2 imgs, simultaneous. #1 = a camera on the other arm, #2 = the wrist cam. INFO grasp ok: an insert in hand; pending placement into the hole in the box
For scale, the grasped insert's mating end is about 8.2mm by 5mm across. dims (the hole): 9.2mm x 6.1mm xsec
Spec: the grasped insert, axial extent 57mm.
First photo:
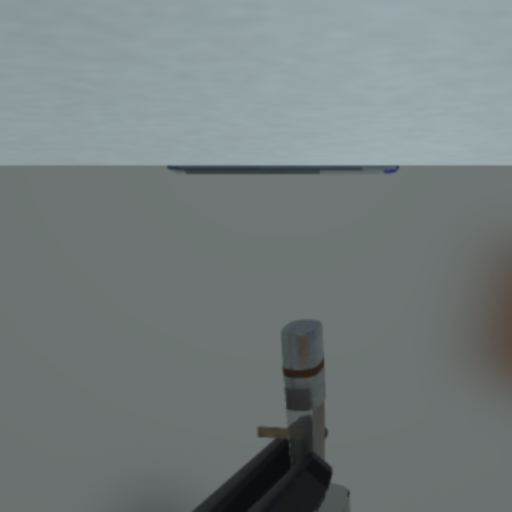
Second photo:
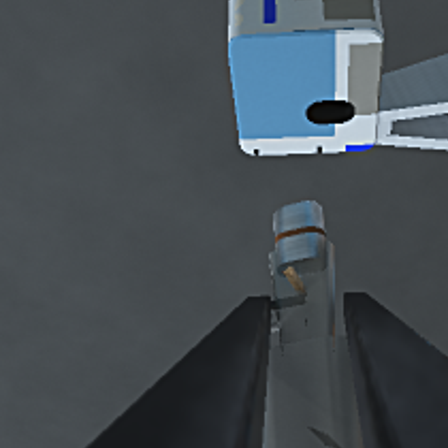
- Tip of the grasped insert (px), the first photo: (301, 326)
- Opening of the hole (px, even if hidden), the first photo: (309, 166)
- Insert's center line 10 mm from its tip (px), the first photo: (305, 396)
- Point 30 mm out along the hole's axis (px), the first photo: (309, 388)
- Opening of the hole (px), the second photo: (330, 112)
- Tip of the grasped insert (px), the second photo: (298, 211)
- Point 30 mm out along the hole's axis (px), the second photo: (340, 246)
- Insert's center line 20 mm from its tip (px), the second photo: (306, 321)
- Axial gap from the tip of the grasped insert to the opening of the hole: 23.4 mm
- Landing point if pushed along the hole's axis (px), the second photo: (294, 110)
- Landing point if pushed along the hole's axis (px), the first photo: (301, 162)
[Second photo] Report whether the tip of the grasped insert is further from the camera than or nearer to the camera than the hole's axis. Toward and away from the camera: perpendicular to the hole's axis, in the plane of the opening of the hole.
Nearer
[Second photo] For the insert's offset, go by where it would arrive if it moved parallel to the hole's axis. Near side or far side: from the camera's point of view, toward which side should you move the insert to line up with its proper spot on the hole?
Far side
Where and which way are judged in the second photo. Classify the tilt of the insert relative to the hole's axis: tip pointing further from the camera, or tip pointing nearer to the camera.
Nearer
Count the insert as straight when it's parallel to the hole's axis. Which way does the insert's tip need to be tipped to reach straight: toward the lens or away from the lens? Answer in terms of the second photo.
Away from the lens, by 3°.
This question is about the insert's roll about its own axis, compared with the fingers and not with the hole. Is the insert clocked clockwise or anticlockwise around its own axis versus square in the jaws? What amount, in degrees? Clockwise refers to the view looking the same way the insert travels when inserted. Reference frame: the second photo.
17° anticlockwise
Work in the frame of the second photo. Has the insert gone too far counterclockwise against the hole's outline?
Yes
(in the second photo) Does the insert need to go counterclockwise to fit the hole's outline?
No
